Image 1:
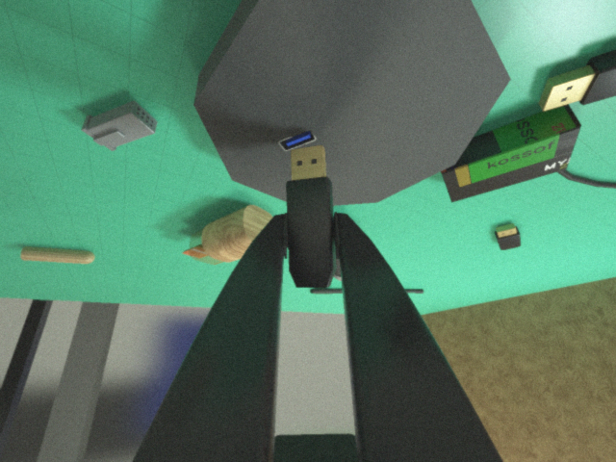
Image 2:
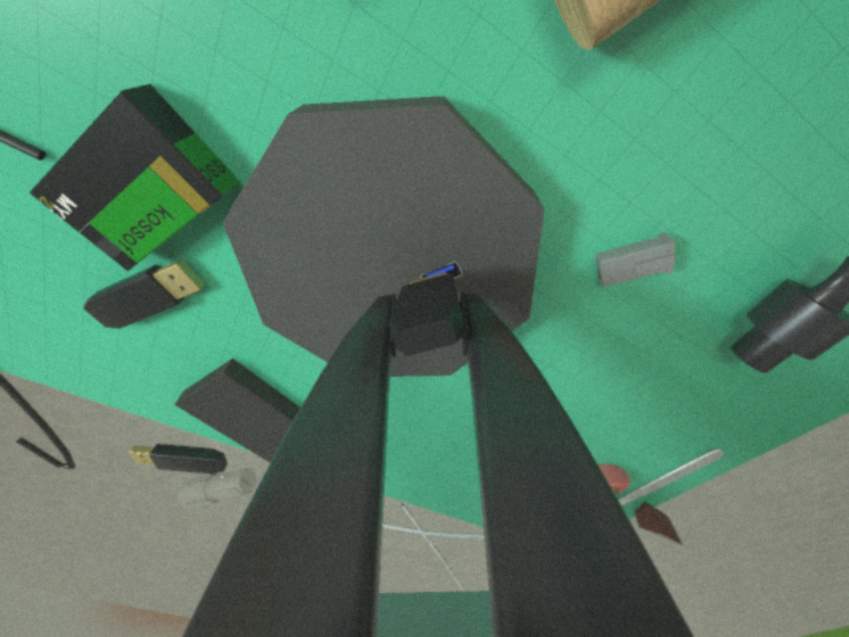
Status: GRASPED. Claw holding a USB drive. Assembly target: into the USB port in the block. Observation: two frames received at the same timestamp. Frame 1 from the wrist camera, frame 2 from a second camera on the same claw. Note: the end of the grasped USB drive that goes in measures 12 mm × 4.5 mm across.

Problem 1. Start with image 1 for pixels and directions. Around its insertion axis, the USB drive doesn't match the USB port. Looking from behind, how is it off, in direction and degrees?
Clockwise by 9°
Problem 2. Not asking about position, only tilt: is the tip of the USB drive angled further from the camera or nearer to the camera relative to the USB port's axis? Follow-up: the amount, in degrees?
20° nearer
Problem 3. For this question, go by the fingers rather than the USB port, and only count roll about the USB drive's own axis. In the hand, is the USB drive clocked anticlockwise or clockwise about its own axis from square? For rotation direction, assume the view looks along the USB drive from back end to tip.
anticlockwise
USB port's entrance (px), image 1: [297, 140]
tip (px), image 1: [307, 149]
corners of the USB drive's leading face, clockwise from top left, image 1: [290, 149], [322, 144], [325, 149], [294, 153]
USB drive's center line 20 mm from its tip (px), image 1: [310, 203]
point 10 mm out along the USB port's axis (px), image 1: [298, 162]
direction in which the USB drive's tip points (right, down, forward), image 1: [-0.04, -0.99, 0.09]
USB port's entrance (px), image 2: [441, 275]
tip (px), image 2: [429, 282]
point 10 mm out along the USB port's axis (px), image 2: [441, 292]
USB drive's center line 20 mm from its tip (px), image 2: [428, 299]
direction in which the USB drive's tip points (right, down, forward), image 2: [0.03, -0.31, 0.95]
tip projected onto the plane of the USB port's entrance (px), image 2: [430, 275]
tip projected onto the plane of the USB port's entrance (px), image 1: [307, 139]
